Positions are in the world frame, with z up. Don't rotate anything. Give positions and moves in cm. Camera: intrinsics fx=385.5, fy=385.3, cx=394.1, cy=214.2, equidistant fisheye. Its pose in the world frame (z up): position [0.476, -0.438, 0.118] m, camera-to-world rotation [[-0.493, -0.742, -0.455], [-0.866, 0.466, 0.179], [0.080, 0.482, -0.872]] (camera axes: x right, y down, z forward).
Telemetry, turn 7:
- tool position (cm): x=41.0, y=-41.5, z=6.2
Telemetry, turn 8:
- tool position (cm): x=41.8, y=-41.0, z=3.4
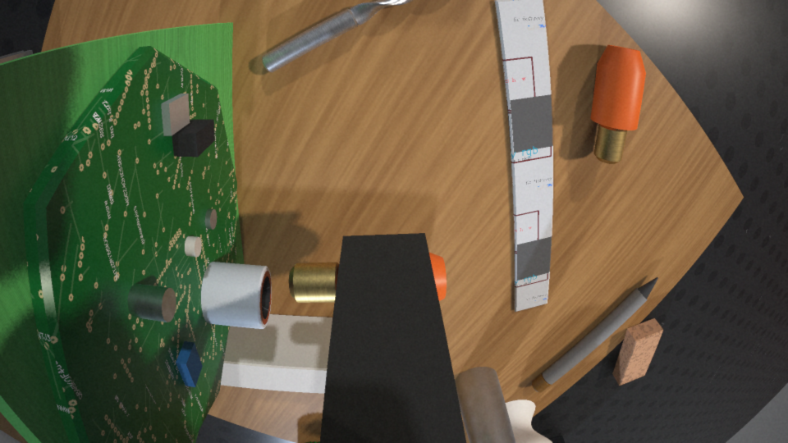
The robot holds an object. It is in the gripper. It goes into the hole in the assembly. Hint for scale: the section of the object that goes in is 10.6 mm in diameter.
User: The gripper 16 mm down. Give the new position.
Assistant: x=41.8, y=-41.0, z=1.8
